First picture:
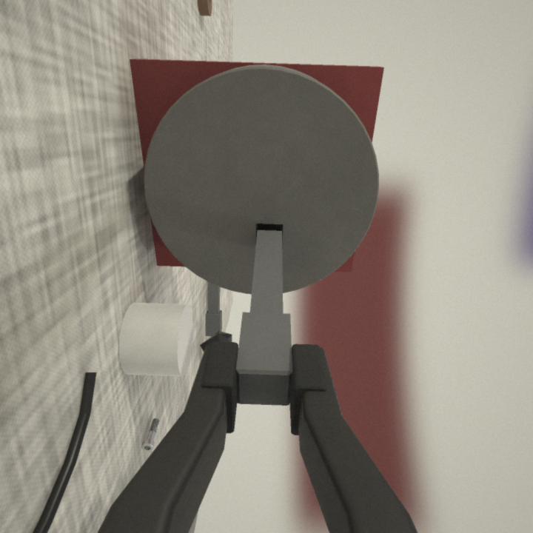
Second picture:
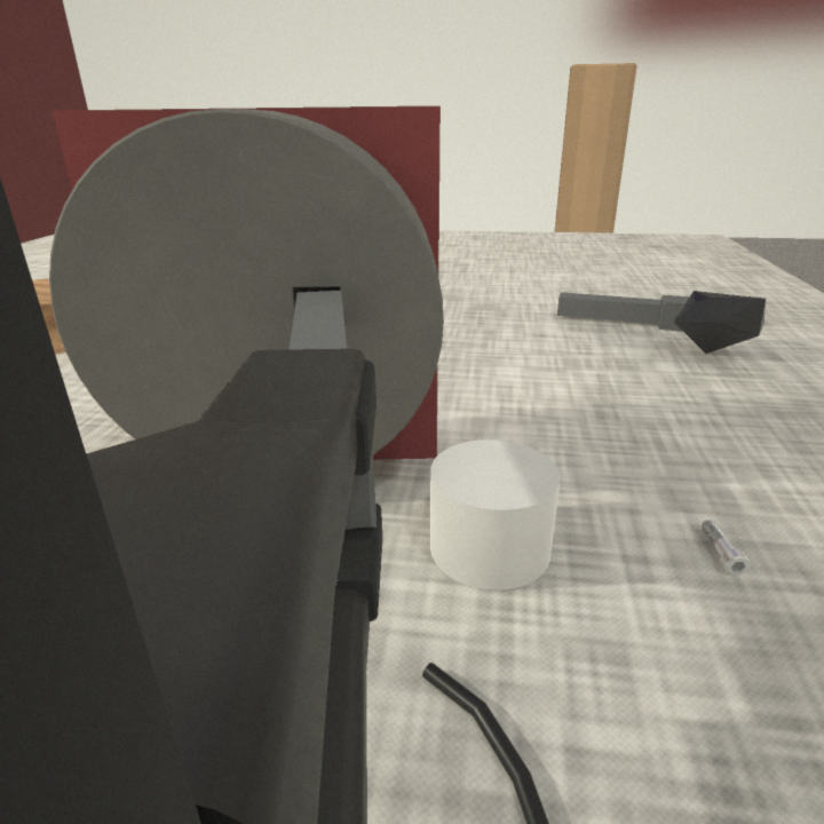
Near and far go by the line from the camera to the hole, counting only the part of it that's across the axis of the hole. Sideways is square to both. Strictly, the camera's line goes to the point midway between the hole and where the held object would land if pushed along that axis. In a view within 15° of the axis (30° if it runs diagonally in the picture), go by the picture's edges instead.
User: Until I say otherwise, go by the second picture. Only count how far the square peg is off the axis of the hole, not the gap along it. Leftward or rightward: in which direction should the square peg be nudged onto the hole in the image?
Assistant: Leftward

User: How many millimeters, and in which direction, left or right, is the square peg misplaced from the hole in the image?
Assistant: 1.1 mm, right

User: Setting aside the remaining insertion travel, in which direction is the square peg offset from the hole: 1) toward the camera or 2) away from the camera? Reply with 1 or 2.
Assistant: 1

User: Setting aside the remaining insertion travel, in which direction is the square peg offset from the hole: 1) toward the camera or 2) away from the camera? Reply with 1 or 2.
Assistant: 1

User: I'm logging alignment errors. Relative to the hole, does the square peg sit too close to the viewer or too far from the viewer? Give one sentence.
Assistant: It sits too close to the viewer.

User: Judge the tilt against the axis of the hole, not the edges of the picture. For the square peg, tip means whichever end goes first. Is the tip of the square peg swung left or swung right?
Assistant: It's swung left.
